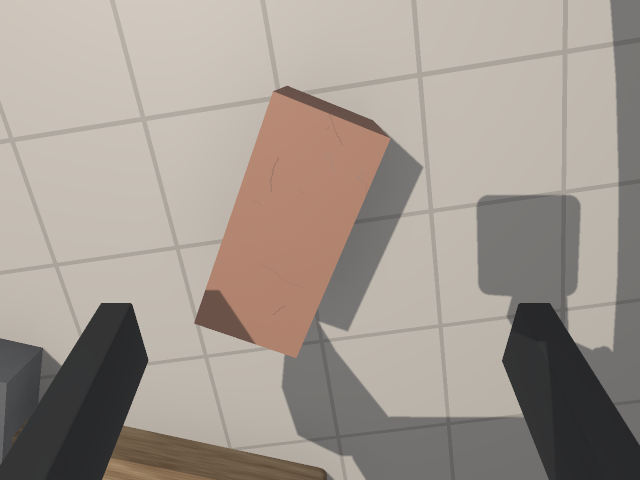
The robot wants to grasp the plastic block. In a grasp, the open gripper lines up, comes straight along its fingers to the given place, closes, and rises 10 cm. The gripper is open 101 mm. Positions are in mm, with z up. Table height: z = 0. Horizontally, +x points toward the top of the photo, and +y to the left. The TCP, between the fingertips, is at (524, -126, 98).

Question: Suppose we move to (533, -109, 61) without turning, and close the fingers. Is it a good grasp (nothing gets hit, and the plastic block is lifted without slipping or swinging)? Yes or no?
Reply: No

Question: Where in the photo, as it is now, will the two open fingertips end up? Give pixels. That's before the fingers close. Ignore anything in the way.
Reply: (125, 255) and (423, 255)
